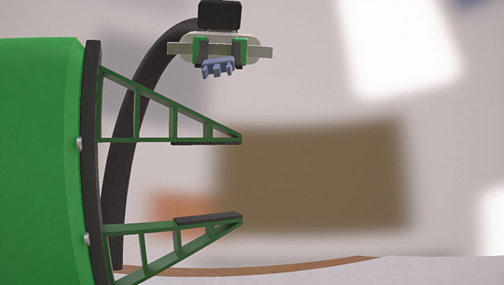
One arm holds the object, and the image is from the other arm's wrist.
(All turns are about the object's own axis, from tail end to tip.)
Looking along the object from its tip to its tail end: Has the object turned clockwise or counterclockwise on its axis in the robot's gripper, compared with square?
counterclockwise
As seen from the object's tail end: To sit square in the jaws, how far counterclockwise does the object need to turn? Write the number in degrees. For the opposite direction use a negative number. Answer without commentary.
+10.8
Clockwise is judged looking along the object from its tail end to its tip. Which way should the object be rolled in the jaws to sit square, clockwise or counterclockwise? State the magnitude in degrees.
counterclockwise, 10.8 deg
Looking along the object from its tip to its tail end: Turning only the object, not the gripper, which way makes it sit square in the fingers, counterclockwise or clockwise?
clockwise
